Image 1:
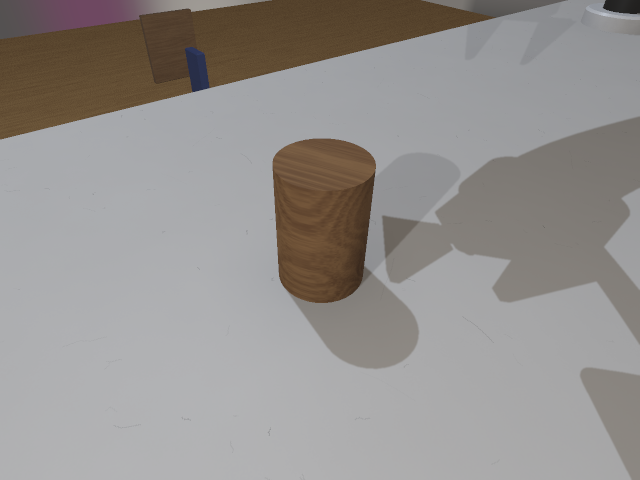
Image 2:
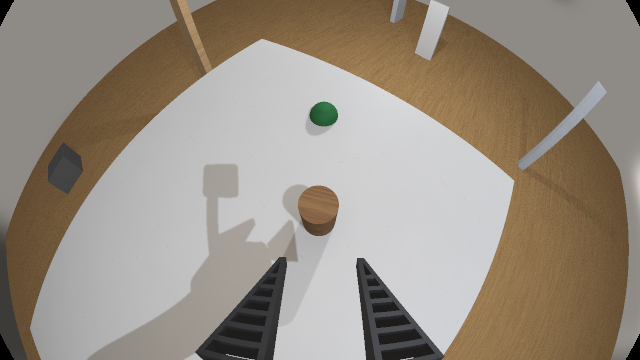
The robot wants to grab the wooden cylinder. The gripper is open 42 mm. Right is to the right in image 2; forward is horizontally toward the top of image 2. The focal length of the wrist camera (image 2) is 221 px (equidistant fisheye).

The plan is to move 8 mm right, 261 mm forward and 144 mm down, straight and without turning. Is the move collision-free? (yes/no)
no

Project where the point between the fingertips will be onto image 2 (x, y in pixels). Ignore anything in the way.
[325, 108]

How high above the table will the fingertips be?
-8 mm

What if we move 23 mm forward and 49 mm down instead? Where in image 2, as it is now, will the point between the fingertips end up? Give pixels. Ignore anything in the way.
[321, 239]

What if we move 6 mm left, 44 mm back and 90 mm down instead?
[315, 312]

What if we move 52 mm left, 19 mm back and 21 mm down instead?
[247, 287]

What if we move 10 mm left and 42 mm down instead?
[308, 266]
